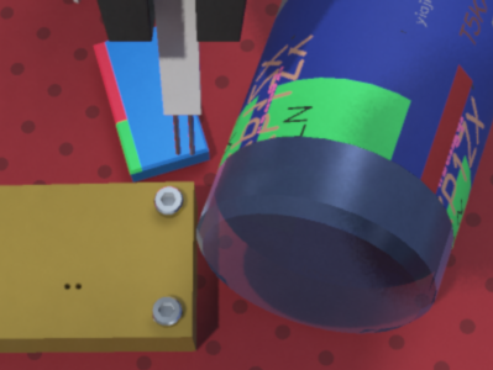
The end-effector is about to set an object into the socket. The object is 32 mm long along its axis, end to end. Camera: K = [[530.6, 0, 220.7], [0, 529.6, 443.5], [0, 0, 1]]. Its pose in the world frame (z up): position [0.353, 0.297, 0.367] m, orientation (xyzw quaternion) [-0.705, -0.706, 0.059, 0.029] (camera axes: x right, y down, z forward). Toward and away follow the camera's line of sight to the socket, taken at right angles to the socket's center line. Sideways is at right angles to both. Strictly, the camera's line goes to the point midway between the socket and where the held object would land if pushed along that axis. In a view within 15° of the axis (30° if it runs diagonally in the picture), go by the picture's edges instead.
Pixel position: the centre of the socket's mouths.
(72, 286)
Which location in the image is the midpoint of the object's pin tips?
(185, 153)
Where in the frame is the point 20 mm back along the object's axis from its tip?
(177, 21)
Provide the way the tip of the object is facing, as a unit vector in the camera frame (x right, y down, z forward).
[0.00, 0.51, 0.86]
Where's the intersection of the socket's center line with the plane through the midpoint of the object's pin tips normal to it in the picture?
(27, 226)
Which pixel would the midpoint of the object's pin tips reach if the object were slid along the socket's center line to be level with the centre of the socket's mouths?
(197, 227)
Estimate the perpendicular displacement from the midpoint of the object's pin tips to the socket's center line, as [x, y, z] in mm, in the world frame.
[13.5, -28.2, 0.0]
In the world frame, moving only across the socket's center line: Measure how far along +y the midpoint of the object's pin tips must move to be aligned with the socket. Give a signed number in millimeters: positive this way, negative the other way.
-28.2
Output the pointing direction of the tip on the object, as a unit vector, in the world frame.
[0.39, -0.04, -0.92]
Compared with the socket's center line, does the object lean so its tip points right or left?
Left
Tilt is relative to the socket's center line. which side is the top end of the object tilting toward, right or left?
right
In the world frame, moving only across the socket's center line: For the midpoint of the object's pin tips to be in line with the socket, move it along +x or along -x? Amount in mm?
+x, 13.5 mm
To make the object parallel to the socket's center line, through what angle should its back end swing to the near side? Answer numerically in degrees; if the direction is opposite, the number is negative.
21
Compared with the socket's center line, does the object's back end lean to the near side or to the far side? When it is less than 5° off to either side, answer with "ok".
Far side
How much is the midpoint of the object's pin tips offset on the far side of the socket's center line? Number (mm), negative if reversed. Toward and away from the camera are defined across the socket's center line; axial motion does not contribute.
1.2
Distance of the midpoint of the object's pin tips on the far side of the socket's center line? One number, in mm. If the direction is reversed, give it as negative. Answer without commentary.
1.2
